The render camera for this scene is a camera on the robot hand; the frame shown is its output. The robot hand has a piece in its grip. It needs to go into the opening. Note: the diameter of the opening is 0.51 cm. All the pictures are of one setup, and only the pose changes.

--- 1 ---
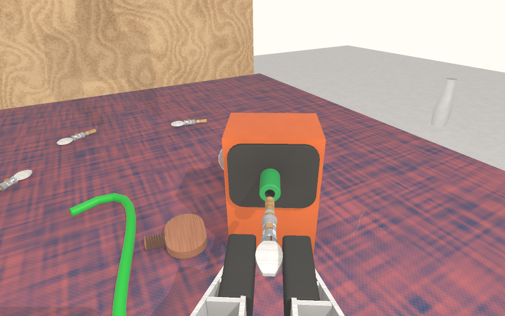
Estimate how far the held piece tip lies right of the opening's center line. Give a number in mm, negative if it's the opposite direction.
0
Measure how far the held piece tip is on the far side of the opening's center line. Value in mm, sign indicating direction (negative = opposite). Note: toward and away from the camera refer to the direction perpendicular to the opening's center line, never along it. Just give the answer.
0
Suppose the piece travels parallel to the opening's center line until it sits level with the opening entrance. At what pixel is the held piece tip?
[269, 193]
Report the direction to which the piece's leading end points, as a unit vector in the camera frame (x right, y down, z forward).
[0.05, -0.47, 0.88]
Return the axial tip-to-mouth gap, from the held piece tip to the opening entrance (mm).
5 mm

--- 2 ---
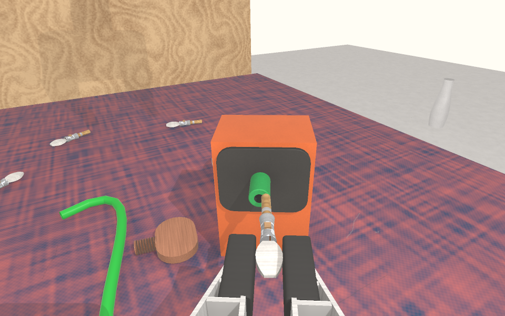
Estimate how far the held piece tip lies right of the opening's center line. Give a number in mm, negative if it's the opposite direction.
3
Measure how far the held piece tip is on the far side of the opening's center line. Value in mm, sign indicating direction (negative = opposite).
-2
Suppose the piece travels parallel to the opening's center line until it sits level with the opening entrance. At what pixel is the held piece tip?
[265, 195]
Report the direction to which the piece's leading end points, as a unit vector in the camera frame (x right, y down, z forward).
[0.00, -0.53, 0.85]
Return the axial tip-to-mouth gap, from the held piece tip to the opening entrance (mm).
1 mm

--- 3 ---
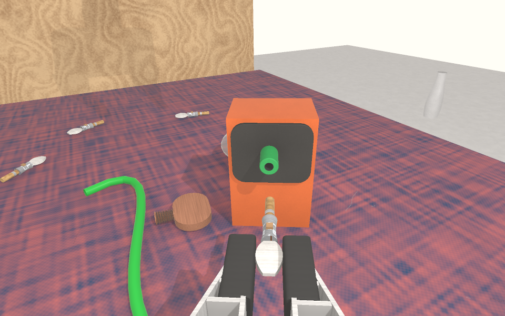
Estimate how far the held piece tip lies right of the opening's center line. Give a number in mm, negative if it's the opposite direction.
1
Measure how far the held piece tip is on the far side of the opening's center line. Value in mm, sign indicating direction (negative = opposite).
3
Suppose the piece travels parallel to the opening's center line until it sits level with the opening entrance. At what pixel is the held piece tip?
[270, 171]
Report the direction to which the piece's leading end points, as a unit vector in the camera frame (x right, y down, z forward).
[0.05, -0.47, 0.88]
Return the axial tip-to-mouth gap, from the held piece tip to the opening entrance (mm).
28 mm

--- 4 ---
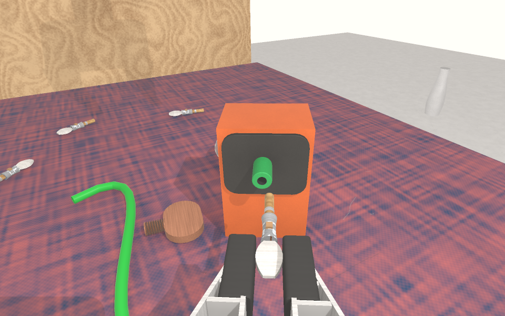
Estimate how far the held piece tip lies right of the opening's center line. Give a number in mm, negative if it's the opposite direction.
4
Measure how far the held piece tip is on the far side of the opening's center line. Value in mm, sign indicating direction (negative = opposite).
-2
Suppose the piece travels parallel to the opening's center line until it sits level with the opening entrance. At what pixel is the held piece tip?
[269, 178]
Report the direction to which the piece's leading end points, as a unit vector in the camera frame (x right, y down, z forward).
[0.04, -0.54, 0.84]
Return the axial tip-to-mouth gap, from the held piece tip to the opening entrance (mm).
15 mm

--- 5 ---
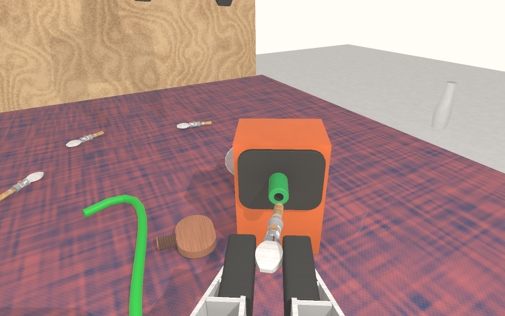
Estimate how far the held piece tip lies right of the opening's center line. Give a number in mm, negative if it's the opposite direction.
0
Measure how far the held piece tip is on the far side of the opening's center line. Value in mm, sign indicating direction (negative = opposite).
-3
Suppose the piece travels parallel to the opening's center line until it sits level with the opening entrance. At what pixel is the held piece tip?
[278, 192]
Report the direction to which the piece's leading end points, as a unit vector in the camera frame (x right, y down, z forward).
[0.18, -0.36, 0.91]
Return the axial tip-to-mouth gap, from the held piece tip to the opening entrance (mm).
12 mm

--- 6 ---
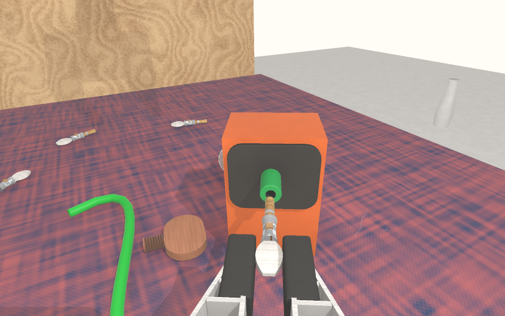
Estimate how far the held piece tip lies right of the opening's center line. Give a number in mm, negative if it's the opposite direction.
0
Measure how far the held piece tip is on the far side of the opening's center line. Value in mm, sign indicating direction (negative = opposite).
1
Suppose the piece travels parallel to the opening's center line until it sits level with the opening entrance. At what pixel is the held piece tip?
[269, 197]
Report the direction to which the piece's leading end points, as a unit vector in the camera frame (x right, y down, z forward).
[0.05, -0.47, 0.88]
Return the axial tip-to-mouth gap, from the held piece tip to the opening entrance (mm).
3 mm

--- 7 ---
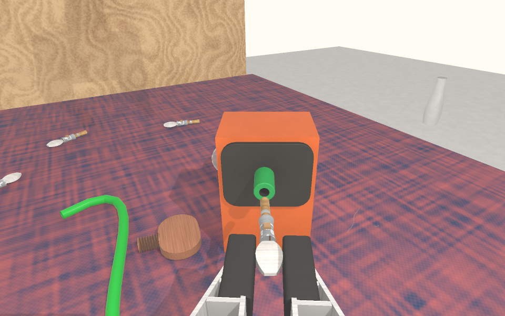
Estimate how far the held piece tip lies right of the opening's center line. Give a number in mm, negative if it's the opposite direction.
0
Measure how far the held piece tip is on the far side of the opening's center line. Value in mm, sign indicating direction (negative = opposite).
2
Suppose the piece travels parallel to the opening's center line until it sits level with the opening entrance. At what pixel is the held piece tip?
[264, 195]
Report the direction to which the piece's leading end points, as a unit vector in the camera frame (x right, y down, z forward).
[-0.02, -0.46, 0.89]
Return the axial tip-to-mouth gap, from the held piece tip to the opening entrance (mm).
5 mm

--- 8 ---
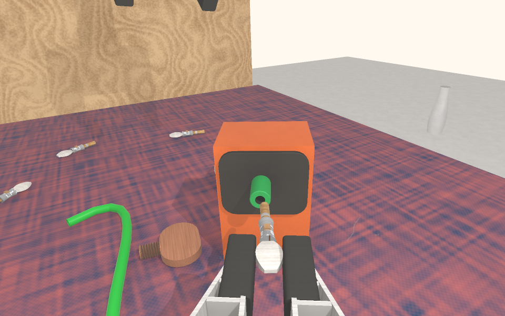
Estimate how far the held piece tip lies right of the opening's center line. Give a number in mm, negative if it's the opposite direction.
2
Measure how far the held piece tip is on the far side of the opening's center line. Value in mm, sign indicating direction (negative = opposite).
-1
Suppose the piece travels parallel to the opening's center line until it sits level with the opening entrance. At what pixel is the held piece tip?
[264, 199]
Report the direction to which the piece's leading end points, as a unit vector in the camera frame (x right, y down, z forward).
[-0.02, -0.38, 0.93]
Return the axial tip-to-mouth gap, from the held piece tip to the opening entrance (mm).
6 mm
